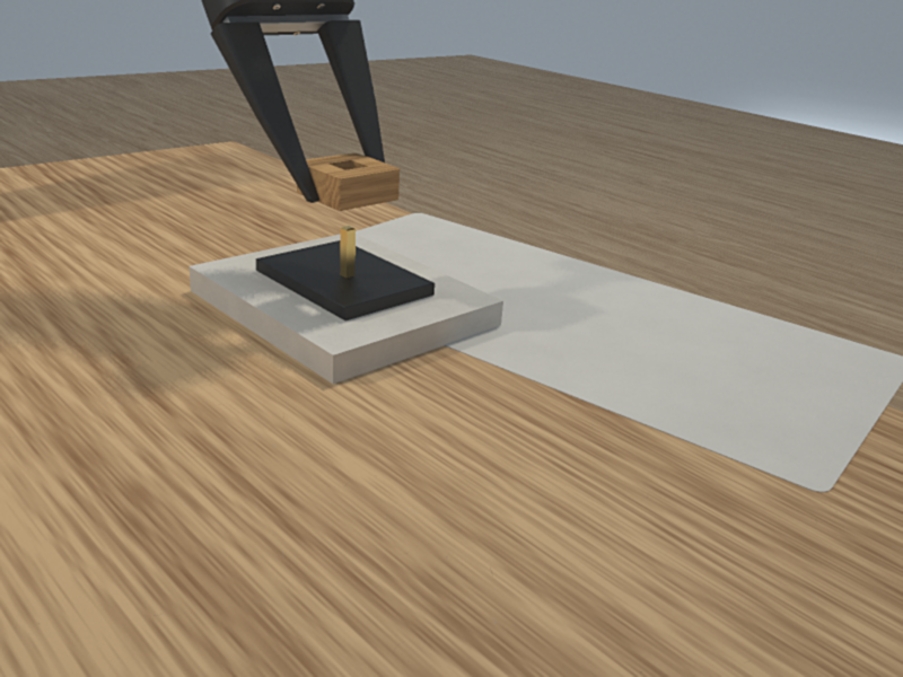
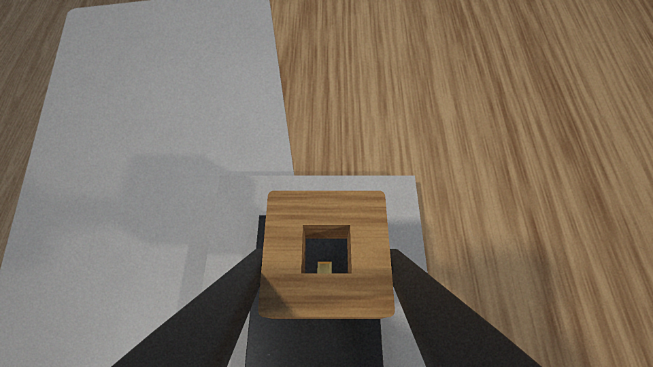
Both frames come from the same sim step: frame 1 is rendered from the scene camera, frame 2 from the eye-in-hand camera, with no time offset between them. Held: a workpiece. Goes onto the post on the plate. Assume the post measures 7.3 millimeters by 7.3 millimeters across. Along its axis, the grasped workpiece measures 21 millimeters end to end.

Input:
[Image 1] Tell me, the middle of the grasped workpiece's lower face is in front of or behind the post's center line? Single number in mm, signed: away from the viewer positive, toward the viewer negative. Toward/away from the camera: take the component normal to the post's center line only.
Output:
-1
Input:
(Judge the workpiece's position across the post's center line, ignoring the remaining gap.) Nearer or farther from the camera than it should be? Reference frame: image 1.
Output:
nearer
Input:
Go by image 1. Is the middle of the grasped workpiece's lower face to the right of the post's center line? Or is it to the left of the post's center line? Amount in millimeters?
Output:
1 mm left
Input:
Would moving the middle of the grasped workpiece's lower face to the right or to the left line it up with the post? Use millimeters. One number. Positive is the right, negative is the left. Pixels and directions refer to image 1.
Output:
1
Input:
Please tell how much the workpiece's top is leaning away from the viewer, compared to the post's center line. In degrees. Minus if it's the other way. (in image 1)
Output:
0
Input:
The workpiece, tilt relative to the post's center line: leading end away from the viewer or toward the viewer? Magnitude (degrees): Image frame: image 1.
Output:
0 deg
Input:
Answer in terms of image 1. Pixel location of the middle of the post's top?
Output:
(348, 227)
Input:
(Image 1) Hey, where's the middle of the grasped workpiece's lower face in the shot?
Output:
(347, 196)
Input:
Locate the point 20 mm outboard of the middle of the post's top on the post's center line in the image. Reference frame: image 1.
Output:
(348, 198)
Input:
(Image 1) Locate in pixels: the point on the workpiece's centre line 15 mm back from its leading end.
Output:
(348, 173)
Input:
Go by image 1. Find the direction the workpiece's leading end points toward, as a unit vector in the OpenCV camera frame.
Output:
[-0.07, 0.90, 0.43]
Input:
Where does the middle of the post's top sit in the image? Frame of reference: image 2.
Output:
(324, 268)
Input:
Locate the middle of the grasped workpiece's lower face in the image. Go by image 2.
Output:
(326, 259)
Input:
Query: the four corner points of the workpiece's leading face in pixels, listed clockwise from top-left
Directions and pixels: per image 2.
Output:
(275, 207), (377, 207), (385, 318), (267, 318)
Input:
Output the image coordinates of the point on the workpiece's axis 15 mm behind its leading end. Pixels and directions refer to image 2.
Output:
(326, 251)
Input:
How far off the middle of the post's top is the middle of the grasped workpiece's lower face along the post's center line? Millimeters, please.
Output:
22 mm
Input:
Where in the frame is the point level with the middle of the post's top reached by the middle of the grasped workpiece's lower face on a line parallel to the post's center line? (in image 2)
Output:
(326, 267)
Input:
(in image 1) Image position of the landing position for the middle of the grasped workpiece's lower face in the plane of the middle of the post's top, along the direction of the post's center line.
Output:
(347, 227)
